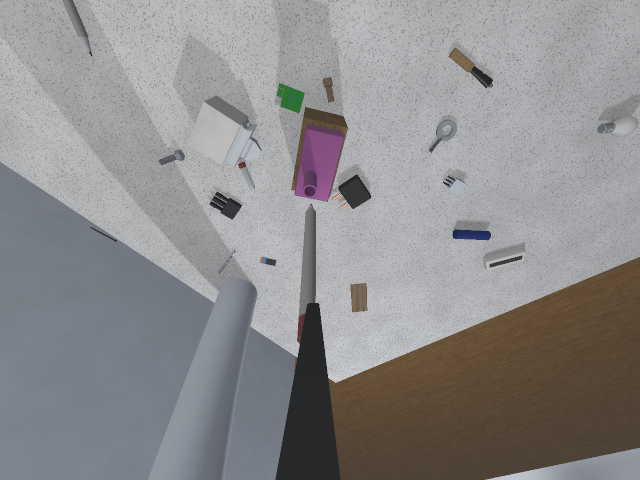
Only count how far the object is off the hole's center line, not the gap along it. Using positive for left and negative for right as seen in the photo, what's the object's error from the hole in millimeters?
-1.6 mm
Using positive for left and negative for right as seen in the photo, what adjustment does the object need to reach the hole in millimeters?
+1.6 mm
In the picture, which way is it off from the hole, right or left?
right
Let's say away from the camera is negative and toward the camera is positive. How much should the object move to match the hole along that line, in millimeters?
-1.8 mm
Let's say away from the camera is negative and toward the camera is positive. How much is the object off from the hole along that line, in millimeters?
+1.8 mm
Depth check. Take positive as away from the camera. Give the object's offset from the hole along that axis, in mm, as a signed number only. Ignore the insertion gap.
-1.8
